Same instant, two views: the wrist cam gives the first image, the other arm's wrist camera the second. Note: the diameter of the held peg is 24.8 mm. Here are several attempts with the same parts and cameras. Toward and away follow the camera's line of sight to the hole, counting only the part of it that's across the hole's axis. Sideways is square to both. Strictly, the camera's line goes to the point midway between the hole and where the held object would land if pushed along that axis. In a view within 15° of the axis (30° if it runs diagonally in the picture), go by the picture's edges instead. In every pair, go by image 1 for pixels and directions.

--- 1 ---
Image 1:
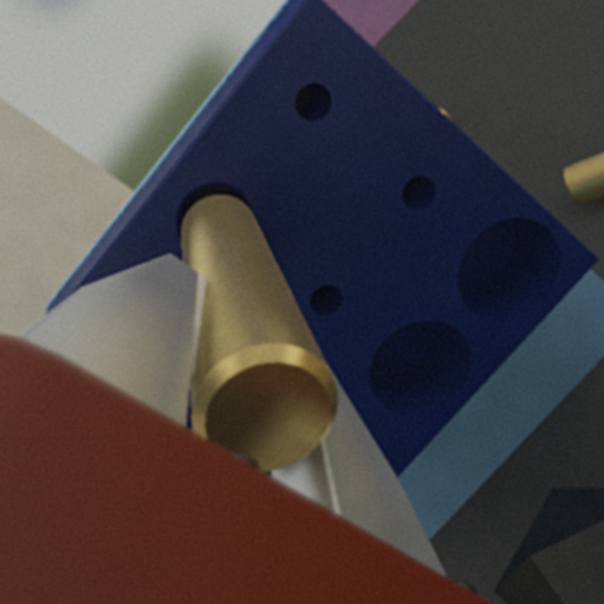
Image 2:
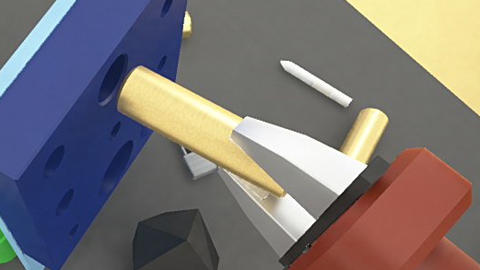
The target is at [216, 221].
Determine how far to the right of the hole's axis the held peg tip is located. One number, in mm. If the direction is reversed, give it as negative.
0.0
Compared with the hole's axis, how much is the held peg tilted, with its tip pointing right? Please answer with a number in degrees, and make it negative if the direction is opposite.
0
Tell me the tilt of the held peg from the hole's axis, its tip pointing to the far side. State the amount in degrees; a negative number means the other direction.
0
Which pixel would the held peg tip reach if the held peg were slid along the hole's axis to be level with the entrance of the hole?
[216, 221]

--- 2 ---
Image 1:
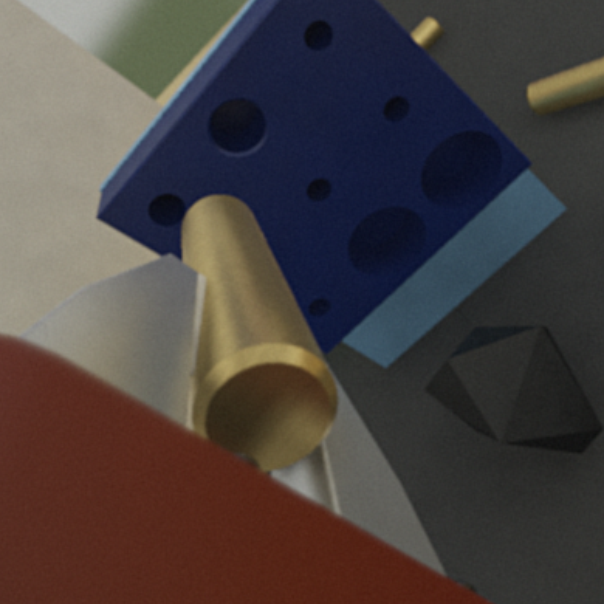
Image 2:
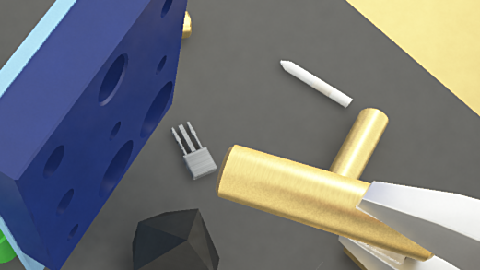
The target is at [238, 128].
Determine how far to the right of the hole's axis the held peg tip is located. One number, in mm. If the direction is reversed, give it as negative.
-18.1
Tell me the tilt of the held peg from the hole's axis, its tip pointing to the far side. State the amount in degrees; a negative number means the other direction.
+12
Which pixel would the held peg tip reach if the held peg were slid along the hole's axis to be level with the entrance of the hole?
[203, 148]

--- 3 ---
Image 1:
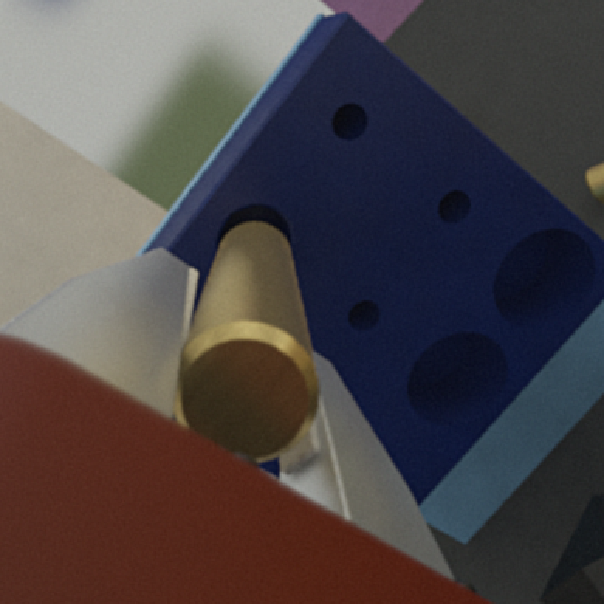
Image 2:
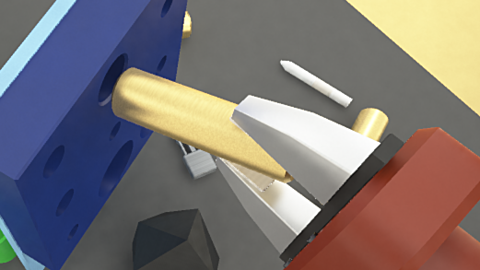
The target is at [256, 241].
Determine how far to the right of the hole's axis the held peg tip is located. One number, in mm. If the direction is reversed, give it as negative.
-2.4
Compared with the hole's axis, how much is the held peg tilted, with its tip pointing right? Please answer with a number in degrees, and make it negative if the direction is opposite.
+6
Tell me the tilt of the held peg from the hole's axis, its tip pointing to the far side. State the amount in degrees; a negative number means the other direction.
+11
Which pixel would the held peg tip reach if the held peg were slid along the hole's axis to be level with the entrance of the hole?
[251, 248]

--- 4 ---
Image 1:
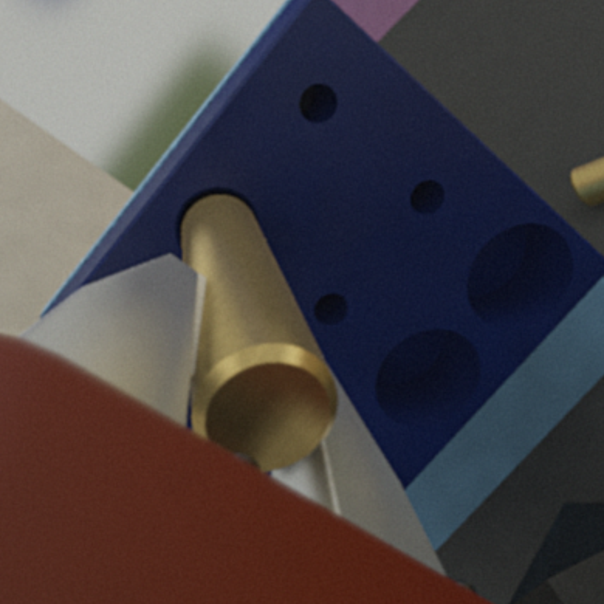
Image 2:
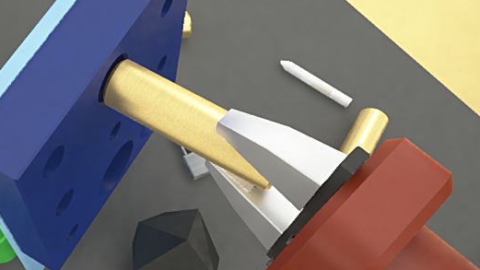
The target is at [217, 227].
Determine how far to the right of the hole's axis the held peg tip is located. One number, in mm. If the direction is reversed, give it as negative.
+0.3
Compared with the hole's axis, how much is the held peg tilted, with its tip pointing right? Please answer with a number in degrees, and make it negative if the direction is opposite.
0
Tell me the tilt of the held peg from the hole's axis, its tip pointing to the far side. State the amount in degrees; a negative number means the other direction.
0
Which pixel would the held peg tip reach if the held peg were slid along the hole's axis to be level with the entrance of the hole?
[218, 228]

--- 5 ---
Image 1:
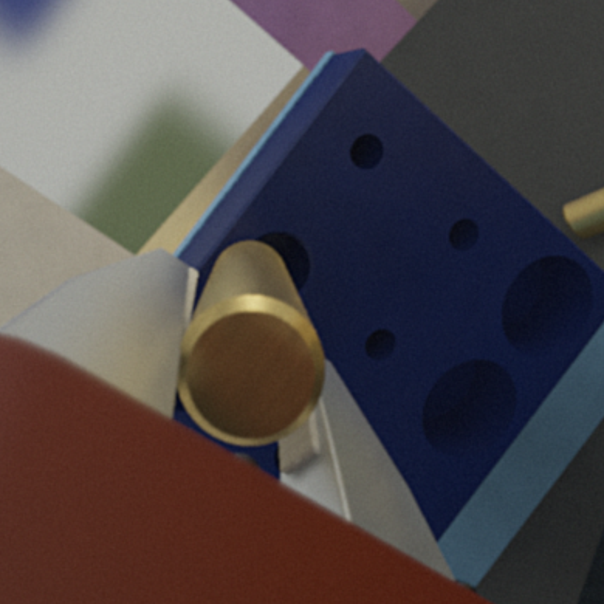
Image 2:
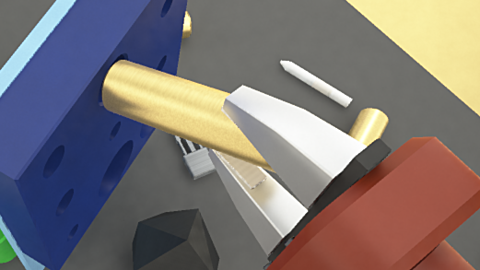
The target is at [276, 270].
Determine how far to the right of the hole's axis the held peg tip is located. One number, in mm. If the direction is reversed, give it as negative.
-11.1
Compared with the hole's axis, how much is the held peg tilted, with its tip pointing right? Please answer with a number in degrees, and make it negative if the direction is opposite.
+12
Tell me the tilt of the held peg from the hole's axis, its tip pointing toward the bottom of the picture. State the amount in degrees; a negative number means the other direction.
+10
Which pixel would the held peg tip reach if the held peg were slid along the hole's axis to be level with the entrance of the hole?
[246, 271]
